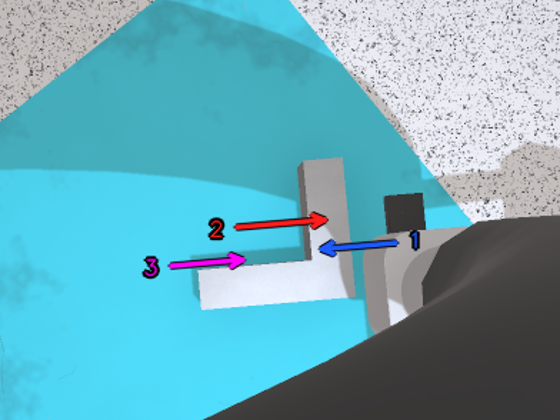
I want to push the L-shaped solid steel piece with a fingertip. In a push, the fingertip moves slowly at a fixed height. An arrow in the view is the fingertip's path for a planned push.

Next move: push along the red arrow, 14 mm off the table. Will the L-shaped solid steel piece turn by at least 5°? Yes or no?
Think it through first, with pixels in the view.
The push goes from (236, 227) to (324, 219).
In the view, it goes mostly right.
The center of mass is at (293, 253).
The push's line passes above the center of mass.
Pushing right, above the center of mass, turns it clockwise.
Answer: Yes
